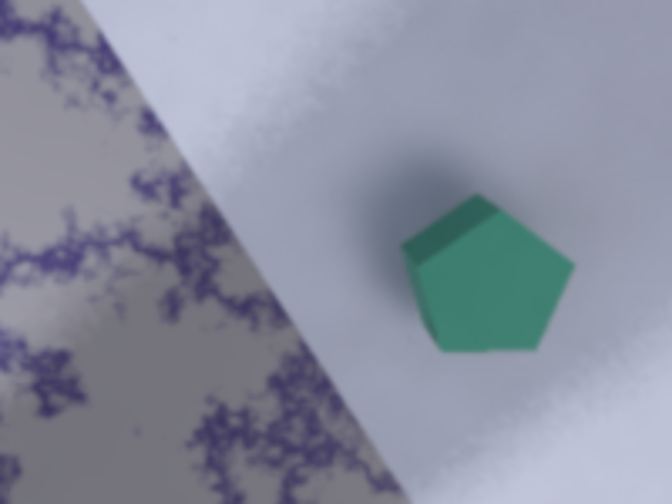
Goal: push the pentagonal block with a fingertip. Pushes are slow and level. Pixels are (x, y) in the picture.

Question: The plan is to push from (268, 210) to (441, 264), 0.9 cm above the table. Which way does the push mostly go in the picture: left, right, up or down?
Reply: right

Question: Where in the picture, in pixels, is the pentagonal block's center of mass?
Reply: (482, 278)

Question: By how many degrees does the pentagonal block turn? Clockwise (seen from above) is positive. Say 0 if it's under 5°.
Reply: 0
